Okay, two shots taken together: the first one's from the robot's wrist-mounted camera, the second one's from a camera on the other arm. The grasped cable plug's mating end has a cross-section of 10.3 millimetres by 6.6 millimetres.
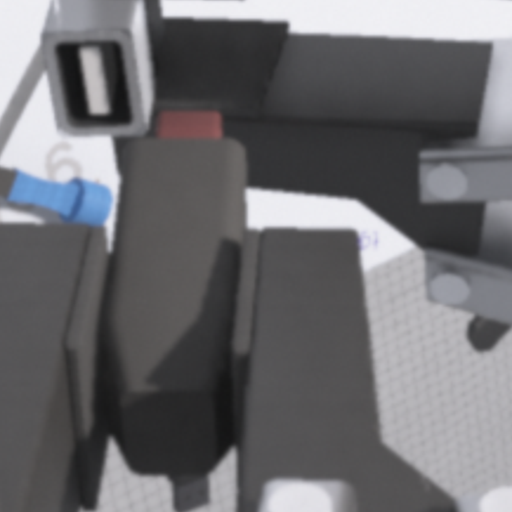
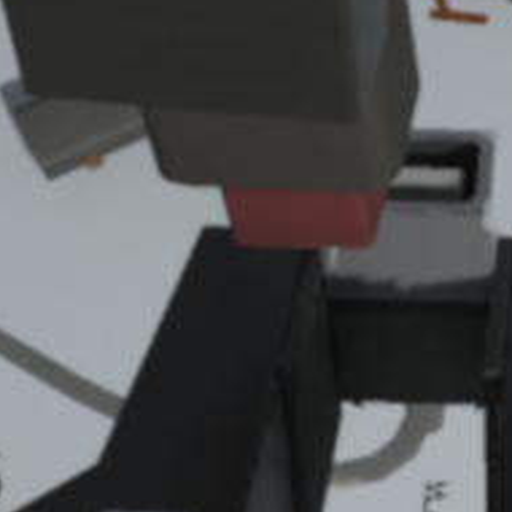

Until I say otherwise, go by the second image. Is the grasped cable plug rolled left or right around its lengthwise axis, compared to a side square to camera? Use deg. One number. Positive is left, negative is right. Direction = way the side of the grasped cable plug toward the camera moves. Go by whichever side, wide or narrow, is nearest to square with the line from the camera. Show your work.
Across its tip, its midline runs from [241, 214] to [381, 218]
Square to the camera, that would run from [240, 231] to [381, 201]
So it's rolled about 20° left
Answer: 20
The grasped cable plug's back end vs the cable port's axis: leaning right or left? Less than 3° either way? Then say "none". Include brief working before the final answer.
Tip at [311, 216]
10 mm back along its center line: [288, 113]
If it were straight, that would be at [298, 111]
The difference has a component of 9.7 px left
At about 14.84 px/mm, that's 9.7 / 14.84 = 0.7 mm
Its back end leans asin(0.7 / 10) = 4° that way, so its tip points right
Answer: left
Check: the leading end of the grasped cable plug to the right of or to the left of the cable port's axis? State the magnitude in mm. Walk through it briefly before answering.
Tip at [311, 216], cable port at [407, 169]
Gap along the axis ≈ 4.5 mm
Pushed straight in, it lands at [316, 260]
Its miss has a component of 99.5 px left
Scale that way ≈ 13.39 px/mm
Offset = 99.5 / 13.39 = 7.4 mm
Answer: left, 7.4 mm
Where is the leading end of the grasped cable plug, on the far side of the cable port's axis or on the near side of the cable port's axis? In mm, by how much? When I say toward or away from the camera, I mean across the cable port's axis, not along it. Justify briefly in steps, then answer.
The second image: tip at [311, 216], cable port at [407, 169]
The first image: tip at [190, 149], cable port at [94, 84]
Let g be the gap along the axis, d the offset away from the second image's camera, and s the offset to the right in the second image
s ≈ -7.4 mm
In the second image it looks -2.9 mm out along the axis: 0.74 g + 0.68 d + 0.02 s = -2.9
In the first image it looks 11.4 mm across the axis (right is positive): -0.88 d - 0.48 s = 11.4
Solving: g = 4.5 mm, d = -8.9 mm
Answer: near side, 8.9 mm
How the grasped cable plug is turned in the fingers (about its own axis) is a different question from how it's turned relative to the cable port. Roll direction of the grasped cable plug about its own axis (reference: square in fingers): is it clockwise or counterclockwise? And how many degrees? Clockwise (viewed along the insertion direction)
0°
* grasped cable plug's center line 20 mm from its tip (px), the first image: [181, 275]
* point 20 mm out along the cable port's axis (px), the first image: [68, 194]
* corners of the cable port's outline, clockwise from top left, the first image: [52, 41], [121, 38], [134, 126], [67, 128]
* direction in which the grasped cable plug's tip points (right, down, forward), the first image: [-0.02, -0.63, 0.77]
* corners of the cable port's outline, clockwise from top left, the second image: [342, 136], [481, 140], [475, 204], [331, 200]
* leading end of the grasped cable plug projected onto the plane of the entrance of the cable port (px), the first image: [194, 125]
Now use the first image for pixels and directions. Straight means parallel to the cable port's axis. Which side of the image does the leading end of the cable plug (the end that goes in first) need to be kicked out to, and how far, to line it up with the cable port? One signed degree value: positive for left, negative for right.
-2°
